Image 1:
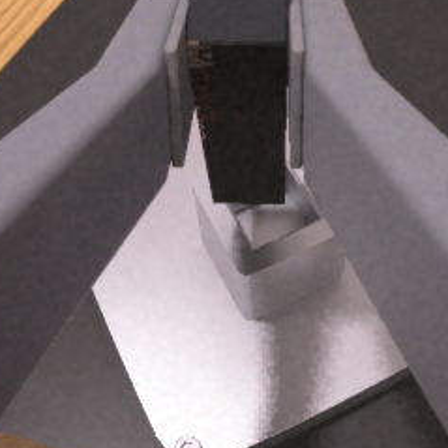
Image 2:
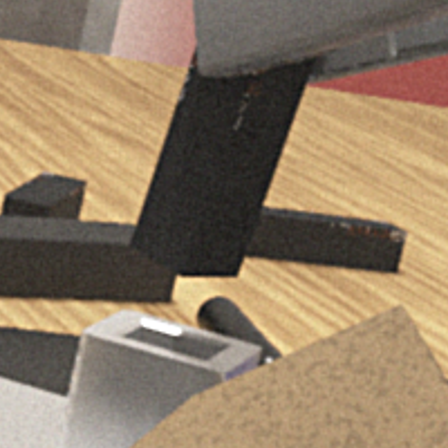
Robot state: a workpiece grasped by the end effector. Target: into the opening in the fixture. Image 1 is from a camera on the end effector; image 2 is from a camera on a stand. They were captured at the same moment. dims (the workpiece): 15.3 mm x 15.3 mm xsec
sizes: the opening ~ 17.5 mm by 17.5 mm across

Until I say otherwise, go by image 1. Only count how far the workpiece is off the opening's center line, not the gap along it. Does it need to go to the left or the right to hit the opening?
right

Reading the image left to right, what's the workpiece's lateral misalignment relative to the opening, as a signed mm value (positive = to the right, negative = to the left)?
-4 mm

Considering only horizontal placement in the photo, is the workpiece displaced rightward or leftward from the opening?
It's displaced leftward.

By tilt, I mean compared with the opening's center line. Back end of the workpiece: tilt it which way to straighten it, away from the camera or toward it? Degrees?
Away from the camera, 7.8°

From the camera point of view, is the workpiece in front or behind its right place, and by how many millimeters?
In front, 2 mm

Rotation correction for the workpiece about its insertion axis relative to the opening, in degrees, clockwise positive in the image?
-28.4

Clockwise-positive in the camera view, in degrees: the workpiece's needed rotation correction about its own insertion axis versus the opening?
-28.4°

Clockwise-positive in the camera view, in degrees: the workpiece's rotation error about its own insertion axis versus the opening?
28.4°
